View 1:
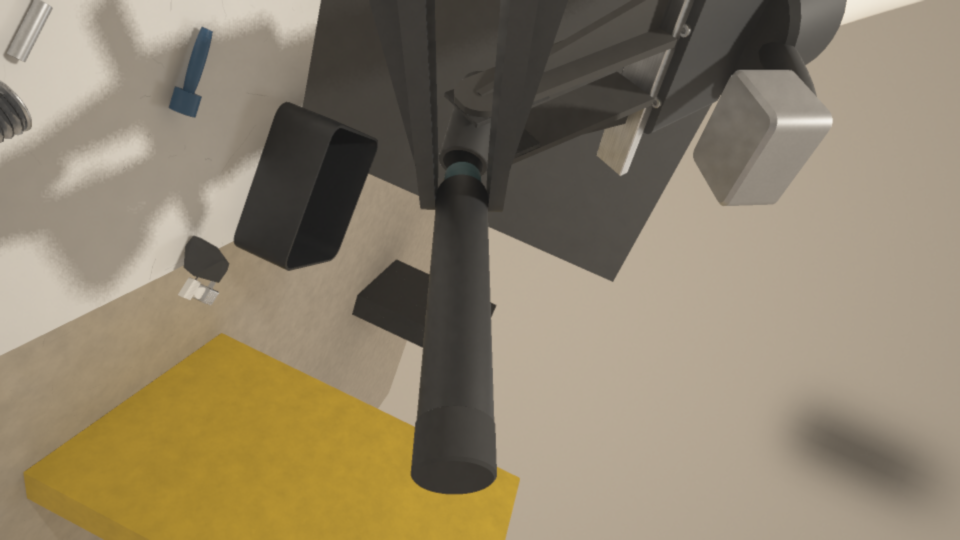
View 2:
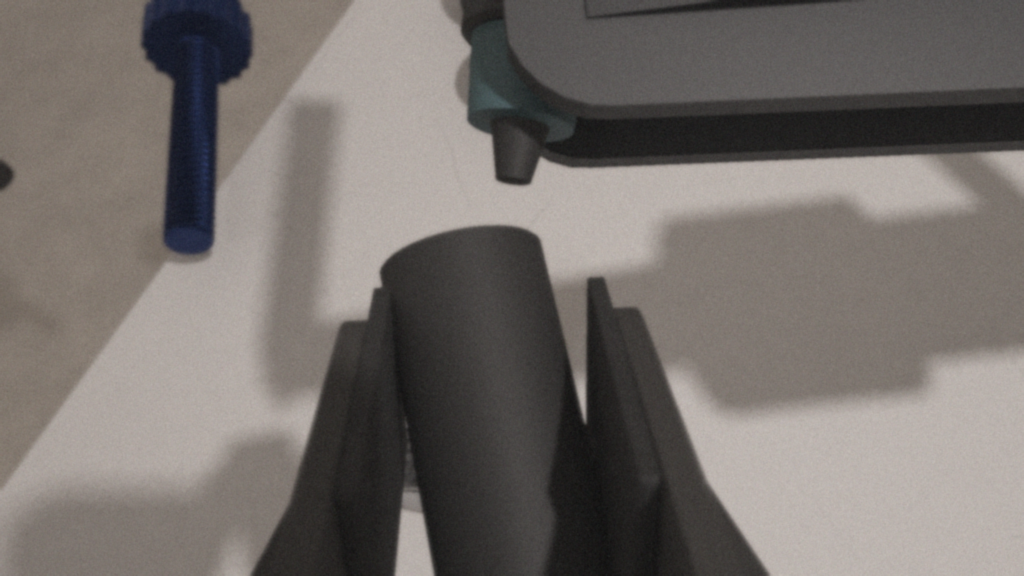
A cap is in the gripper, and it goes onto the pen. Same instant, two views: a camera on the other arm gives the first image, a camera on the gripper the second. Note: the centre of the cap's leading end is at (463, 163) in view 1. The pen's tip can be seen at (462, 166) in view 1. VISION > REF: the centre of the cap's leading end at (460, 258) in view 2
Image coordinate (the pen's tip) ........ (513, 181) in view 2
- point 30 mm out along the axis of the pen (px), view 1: (464, 123)
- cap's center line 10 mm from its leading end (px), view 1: (468, 142)
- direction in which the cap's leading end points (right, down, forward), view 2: [-0.21, -0.93, 0.30]
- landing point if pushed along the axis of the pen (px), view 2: (471, 176)
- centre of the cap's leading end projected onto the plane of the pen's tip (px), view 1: (462, 178)
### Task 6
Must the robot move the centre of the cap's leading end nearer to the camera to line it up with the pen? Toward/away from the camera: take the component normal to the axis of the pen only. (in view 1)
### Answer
yes
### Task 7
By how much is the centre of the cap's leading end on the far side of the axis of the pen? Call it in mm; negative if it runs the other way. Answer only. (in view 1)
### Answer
4.7
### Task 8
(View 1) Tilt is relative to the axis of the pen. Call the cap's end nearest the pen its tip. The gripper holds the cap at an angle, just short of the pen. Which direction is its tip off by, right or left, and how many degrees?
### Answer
Left, 11 degrees
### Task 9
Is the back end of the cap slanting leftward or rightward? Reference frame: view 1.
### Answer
It slants rightward.
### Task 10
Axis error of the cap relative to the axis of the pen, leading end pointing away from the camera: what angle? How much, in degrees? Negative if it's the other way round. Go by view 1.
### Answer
19
